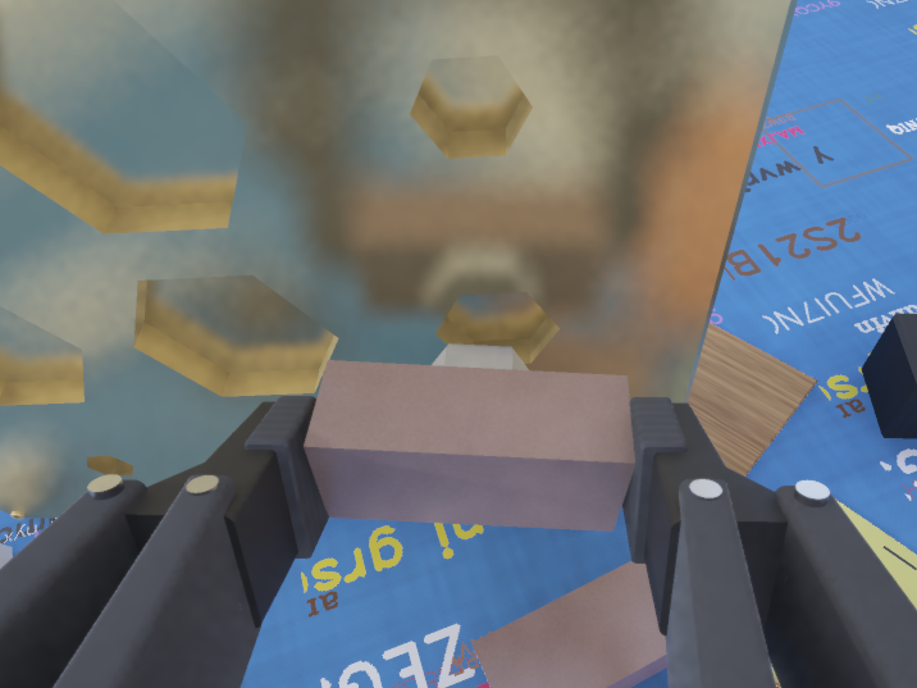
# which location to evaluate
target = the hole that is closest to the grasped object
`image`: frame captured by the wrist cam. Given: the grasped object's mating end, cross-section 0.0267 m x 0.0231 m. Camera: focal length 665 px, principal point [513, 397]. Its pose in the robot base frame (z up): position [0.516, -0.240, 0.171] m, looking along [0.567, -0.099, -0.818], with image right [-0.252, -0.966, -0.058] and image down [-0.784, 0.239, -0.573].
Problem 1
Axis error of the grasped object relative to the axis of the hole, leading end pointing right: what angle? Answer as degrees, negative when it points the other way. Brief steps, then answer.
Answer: Leading end at [480, 380]
20 mm back along its center line: [473, 457]
If it were straight, that would be at [478, 461]
The difference has a component of 4.2 px left
At about 5.08 px/mm, that's 4.2 / 5.08 = 0.8 mm
Its back end leans asin(0.8 / 20) = 2° that way, so its leading end points right
So: 2
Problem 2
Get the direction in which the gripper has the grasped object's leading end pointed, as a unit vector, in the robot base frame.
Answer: [0.96, -0.28, -0.07]
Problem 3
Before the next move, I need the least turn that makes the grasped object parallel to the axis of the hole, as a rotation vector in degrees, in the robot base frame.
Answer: [-1, -4, 2]
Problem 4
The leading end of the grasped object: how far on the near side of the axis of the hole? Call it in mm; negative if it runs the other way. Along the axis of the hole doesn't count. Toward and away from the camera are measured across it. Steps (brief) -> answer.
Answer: Leading end at [480, 380], hole at [497, 331]
Gap along the axis ≈ 10.8 mm
Pushed straight in, it lands at [481, 341]
Its miss has a component of 10.7 px to the far side
Scale that way ≈ 2.91 px/mm
Offset = 10.7 / 2.91 = 3.7 mm
So: -3.7
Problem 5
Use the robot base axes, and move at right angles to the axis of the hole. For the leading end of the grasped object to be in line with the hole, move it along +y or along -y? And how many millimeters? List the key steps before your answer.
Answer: Move right ≈ 3.6 mm, along [-0.24, -0.96, -0.10]
Move to the far side ≈ -3.7 mm, along [0.02, 0.10, -1.00]
y: 3.6 × -0.96 + -3.7 × 0.1 = -3.8 mm
So: 3.8 mm -y
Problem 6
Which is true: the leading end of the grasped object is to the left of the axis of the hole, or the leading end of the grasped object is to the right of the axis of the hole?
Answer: left
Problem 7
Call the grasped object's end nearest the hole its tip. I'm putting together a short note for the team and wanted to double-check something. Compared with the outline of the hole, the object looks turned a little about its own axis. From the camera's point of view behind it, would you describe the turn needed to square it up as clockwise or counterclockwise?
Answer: Counterclockwise
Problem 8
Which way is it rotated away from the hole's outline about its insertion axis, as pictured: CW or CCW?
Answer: CW
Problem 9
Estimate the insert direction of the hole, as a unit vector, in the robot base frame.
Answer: [0.97, -0.25, 0.00]
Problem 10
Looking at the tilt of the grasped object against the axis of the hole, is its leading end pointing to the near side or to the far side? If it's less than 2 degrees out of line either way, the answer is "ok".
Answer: far side
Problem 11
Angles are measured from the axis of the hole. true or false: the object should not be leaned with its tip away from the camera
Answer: true
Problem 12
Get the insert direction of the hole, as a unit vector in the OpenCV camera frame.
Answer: [-0.01, -0.82, 0.57]
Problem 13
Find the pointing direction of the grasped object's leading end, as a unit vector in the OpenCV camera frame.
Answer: [0.03, -0.78, 0.63]
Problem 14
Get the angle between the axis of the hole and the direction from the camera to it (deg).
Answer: 49
